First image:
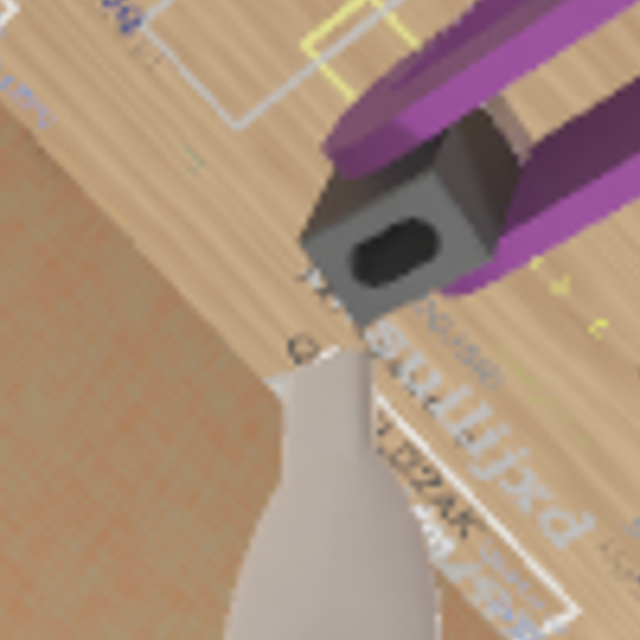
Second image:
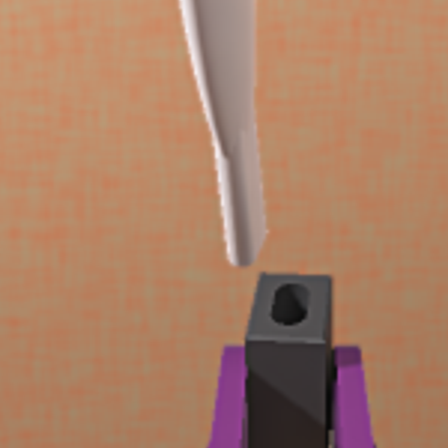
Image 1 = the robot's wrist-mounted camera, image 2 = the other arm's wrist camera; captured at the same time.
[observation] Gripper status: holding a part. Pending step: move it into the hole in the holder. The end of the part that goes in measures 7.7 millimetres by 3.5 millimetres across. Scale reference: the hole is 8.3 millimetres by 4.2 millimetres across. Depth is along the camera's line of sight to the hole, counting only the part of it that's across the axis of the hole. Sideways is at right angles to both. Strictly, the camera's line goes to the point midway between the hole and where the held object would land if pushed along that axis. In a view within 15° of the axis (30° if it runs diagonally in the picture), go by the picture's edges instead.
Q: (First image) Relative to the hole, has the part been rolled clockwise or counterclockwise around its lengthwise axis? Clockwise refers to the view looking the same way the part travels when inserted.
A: Clockwise
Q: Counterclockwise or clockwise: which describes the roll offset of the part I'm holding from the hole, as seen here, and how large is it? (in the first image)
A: Clockwise, 11°.
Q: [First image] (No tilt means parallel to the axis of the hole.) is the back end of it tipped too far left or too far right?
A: right
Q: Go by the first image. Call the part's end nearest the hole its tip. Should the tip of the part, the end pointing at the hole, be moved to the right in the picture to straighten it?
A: Yes
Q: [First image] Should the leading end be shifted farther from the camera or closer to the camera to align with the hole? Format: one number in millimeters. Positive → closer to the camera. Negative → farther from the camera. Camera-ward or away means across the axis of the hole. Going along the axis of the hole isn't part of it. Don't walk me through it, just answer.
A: 12.2
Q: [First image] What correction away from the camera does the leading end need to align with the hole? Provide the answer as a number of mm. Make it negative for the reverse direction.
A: -12.2
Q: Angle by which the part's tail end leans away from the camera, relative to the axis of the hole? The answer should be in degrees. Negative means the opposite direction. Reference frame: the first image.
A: -10
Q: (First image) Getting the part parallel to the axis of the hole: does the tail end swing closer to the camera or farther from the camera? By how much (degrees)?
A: Farther, 10°
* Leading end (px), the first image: (330, 375)
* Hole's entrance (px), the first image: (393, 253)
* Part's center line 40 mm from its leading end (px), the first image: (328, 611)
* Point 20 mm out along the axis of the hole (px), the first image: (344, 370)
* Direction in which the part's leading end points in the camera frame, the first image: [-0.01, -0.25, 0.97]
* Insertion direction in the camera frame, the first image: [0.19, -0.34, 0.92]
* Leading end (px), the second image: (248, 246)
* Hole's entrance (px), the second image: (290, 303)
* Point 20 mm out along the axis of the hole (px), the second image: (288, 152)
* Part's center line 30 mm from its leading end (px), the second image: (226, 52)
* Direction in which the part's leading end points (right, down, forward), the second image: [0.06, 0.82, 0.57]
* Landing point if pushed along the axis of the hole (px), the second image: (248, 253)
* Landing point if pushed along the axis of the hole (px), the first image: (332, 370)
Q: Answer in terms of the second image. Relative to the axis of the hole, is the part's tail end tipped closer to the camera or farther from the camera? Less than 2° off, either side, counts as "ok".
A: Closer
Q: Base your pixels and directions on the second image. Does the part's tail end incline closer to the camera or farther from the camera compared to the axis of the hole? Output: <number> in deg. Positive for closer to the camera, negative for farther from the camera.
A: 13
